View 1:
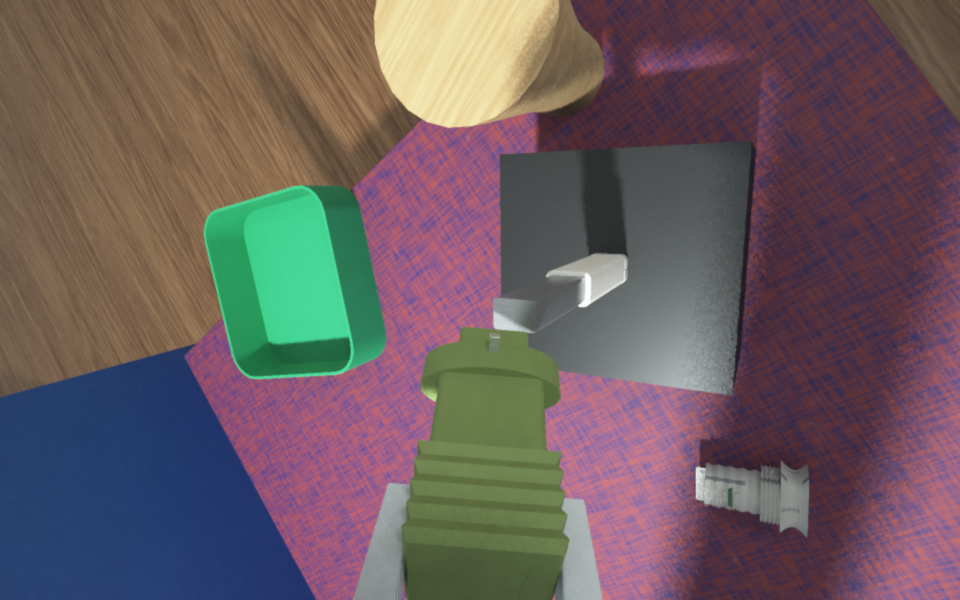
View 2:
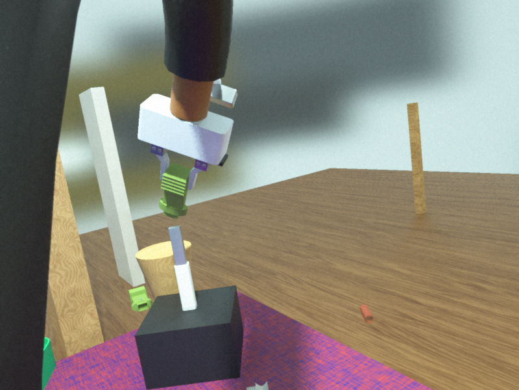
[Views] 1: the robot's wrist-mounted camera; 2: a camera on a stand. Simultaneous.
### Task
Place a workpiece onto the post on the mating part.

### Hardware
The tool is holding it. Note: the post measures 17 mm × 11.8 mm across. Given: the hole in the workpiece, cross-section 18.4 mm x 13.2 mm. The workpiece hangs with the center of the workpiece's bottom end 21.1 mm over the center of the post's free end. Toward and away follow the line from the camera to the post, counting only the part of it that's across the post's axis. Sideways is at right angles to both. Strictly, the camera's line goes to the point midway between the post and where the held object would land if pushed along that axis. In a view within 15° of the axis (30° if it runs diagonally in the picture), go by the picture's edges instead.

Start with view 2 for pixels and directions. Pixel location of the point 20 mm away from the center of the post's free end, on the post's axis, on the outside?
[172, 214]

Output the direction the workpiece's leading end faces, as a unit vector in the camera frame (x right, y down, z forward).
[-0.24, 0.78, 0.58]

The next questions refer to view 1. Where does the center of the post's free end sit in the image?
[514, 315]

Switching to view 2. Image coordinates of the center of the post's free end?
[174, 227]

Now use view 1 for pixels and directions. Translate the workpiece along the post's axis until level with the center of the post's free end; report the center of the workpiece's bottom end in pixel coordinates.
[518, 332]

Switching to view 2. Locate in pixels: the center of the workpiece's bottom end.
[172, 214]

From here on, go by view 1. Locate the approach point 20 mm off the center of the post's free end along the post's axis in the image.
[489, 327]

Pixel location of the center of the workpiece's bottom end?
[492, 347]

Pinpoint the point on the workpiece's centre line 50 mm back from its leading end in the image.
[485, 478]

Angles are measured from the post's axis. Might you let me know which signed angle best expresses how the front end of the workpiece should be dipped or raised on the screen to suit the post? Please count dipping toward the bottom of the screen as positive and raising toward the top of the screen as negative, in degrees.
+33°

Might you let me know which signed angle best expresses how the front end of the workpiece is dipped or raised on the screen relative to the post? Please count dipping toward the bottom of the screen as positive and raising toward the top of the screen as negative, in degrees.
-33°

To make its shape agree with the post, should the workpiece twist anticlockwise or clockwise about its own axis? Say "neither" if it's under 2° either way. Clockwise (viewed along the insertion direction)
anticlockwise

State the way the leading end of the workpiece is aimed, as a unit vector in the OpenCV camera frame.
[0.05, -0.59, 0.81]

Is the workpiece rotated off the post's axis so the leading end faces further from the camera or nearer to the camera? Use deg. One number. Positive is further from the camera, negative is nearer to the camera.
7

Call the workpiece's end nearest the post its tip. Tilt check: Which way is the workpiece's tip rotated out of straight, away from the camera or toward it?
The tip is rotated 7° away from the camera.

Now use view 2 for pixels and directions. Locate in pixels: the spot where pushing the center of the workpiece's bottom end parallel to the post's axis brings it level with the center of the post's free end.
[174, 227]

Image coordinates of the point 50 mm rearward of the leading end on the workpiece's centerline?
[176, 187]
